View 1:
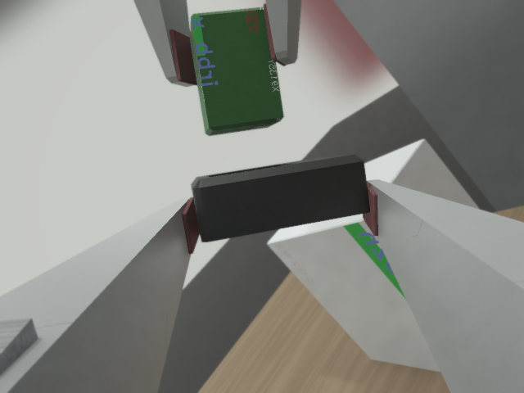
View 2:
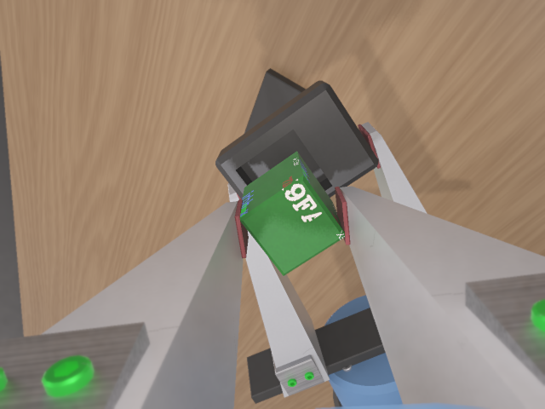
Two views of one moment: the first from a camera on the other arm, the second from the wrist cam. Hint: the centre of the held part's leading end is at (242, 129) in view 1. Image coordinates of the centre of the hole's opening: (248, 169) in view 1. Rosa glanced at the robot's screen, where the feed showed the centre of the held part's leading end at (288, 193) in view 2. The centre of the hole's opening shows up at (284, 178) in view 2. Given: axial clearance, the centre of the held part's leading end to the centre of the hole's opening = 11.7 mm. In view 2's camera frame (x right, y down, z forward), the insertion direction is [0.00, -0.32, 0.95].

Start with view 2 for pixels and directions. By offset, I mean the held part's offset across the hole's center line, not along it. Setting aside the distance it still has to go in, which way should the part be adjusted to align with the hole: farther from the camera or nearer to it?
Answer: Nearer

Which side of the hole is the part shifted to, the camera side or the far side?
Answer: The far side, 2.0 mm.

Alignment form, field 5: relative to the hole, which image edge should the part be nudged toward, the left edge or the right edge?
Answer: Left edge

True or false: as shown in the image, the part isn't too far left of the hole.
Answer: True

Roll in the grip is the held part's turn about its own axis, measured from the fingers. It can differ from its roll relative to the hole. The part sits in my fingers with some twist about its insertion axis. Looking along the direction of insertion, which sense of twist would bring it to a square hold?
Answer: Clockwise

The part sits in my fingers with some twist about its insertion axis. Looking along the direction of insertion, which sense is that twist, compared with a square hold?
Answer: Counterclockwise
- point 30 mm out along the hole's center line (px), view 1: (232, 65)
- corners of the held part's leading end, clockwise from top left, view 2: (248, 187), (296, 154), (328, 200), (281, 230)
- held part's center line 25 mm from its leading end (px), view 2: (292, 222)
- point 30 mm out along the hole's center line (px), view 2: (287, 207)
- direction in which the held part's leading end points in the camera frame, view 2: [0.00, -0.32, 0.95]
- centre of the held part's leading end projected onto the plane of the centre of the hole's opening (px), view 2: (287, 183)
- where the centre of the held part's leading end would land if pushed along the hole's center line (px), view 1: (248, 170)
